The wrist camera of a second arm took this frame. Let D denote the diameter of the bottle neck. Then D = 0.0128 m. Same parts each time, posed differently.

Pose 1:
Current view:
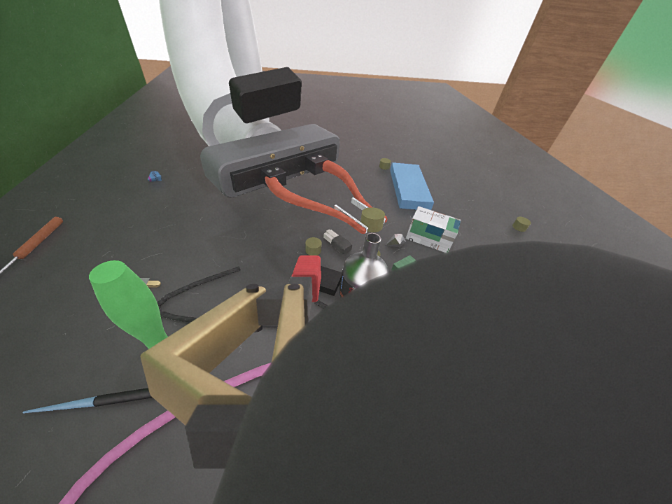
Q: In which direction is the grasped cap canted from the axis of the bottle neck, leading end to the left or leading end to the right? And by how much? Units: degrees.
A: right, 3 degrees

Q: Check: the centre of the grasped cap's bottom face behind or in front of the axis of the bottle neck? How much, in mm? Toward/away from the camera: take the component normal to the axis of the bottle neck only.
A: behind, 2.4 mm

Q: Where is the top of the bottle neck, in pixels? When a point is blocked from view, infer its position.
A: (373, 237)

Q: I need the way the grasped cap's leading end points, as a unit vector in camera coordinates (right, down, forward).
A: [-0.06, 0.78, 0.62]

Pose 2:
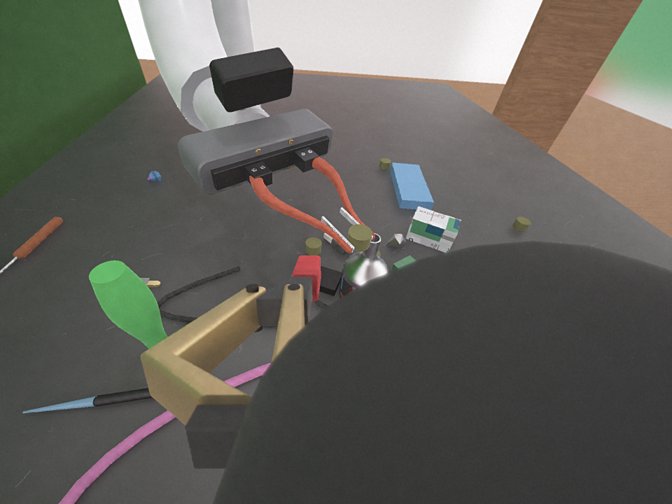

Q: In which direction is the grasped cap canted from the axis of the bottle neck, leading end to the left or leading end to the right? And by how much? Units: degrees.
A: left, 1 degree

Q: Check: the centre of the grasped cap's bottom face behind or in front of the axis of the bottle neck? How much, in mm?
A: in front, 13.4 mm

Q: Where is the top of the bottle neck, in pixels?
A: (373, 237)

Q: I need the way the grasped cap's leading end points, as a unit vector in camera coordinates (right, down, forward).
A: [-0.08, 0.68, 0.73]

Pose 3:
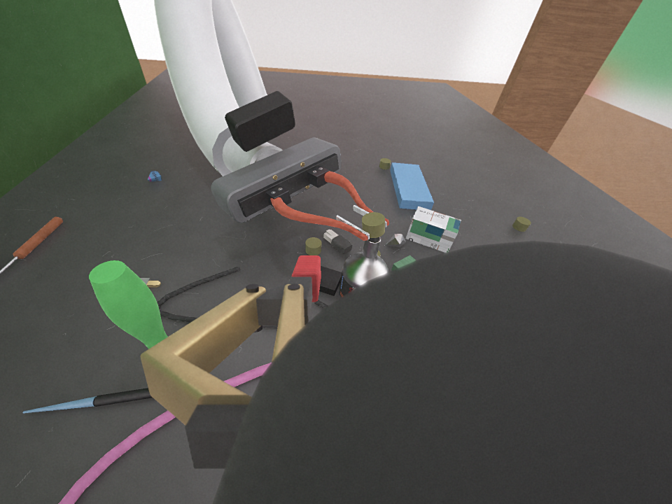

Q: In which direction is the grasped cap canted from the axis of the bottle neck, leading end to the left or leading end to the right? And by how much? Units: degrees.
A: right, 11 degrees

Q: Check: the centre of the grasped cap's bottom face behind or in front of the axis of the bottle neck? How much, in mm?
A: behind, 1.3 mm

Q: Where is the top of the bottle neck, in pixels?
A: (373, 237)

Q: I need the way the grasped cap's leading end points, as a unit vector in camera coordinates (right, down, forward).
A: [0.12, 0.72, 0.68]

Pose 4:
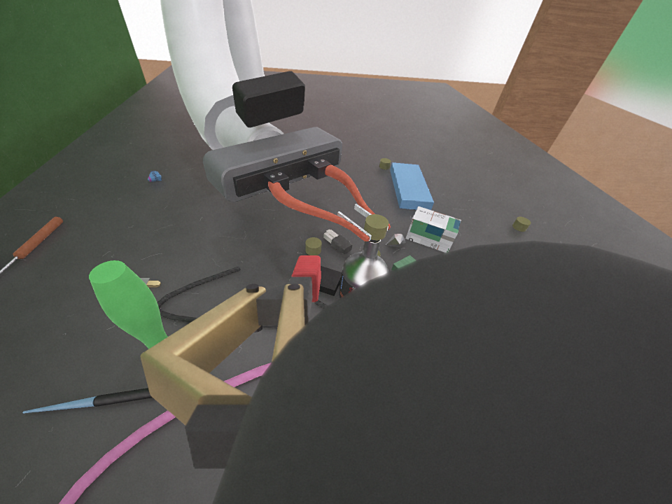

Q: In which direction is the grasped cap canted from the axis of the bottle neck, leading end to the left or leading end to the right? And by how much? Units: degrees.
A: 0 degrees

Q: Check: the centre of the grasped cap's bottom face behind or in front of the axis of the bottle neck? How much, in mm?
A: 0.0 mm

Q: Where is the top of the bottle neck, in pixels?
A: (373, 237)

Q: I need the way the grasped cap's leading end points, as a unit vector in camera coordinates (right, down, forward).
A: [-0.08, 0.72, 0.69]

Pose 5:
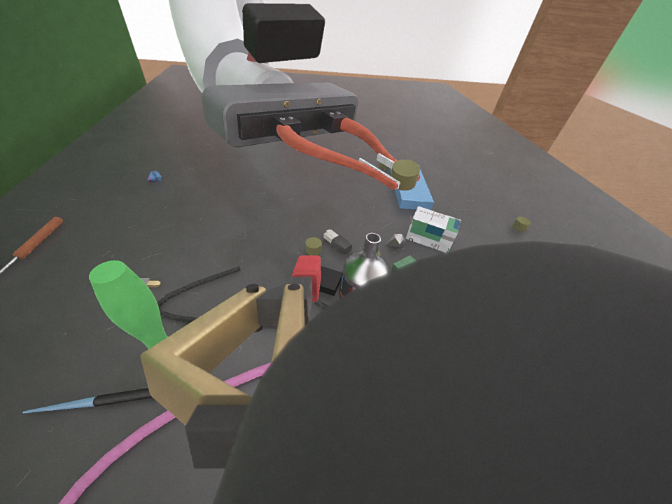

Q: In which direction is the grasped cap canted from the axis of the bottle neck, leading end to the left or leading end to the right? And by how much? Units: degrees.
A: right, 2 degrees

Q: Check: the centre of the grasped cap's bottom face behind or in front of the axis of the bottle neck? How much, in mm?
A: behind, 3.7 mm

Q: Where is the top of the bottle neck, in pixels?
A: (373, 237)

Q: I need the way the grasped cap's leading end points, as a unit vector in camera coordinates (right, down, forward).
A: [0.00, 0.59, 0.81]

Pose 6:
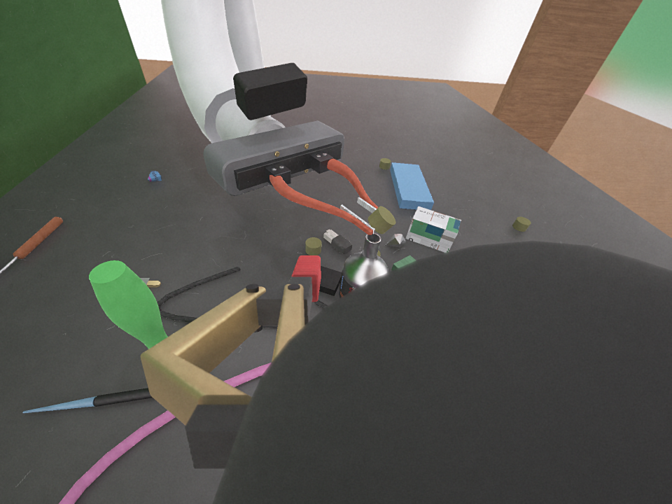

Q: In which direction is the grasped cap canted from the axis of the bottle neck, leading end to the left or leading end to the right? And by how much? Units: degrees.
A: left, 32 degrees

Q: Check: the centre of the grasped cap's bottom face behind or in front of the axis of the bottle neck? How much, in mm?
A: in front, 0.1 mm

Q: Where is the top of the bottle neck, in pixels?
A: (373, 237)

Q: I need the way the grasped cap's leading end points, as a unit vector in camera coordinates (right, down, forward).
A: [-0.60, 0.55, 0.57]

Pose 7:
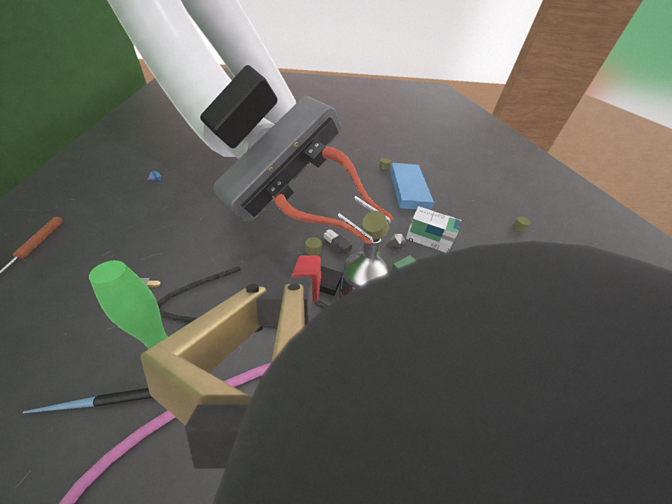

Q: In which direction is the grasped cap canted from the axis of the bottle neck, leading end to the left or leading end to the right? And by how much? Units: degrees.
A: right, 18 degrees

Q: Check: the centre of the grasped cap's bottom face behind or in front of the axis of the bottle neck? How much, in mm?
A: in front, 3.7 mm

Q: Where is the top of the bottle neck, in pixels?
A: (373, 237)

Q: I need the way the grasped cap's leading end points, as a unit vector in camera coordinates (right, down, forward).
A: [0.33, 0.41, 0.85]

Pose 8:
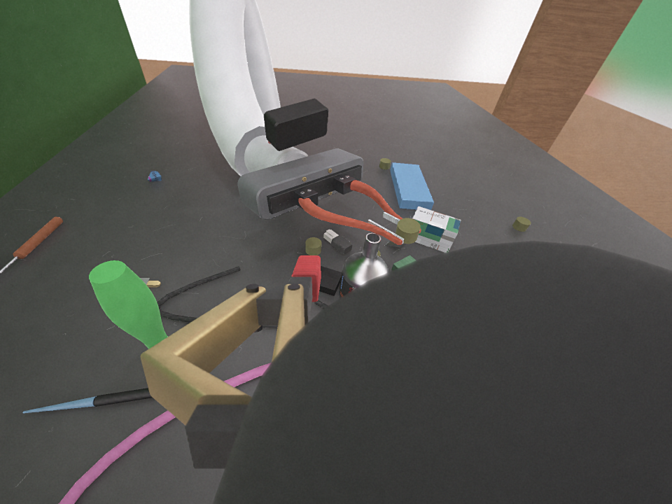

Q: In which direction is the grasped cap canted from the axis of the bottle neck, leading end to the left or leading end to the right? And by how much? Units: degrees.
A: right, 4 degrees

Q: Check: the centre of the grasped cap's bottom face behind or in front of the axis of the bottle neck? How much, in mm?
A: behind, 11.6 mm

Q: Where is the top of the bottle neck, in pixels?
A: (373, 237)

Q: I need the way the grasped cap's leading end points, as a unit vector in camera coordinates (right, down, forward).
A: [0.00, 0.68, 0.74]
